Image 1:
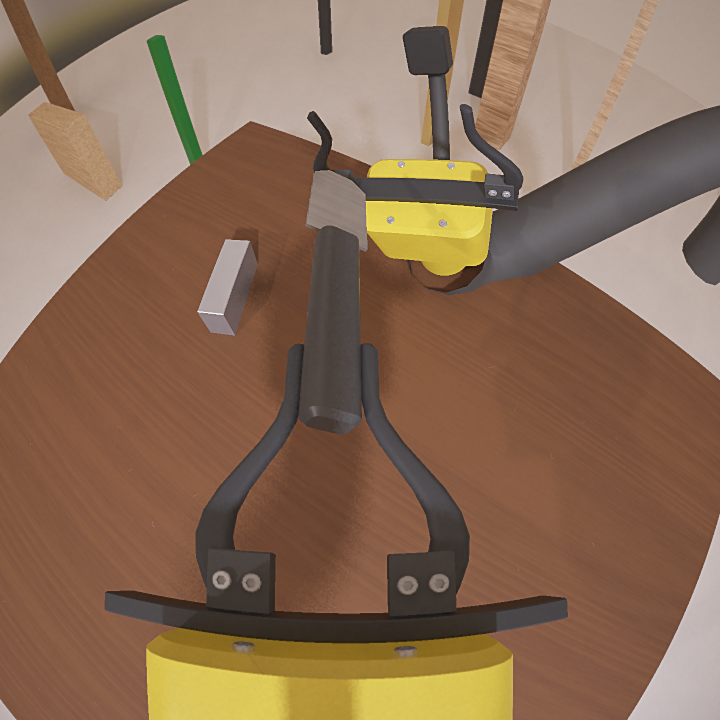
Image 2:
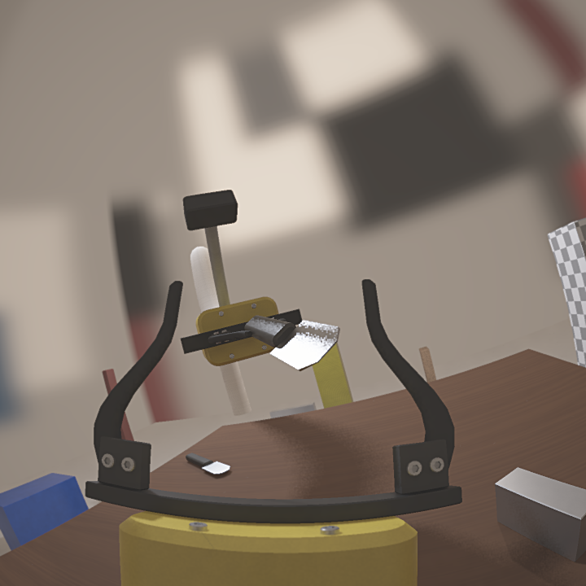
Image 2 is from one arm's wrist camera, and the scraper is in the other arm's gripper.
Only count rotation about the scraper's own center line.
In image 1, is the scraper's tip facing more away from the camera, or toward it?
Away
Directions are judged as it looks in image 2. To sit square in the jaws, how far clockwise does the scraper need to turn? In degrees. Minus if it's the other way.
30.0
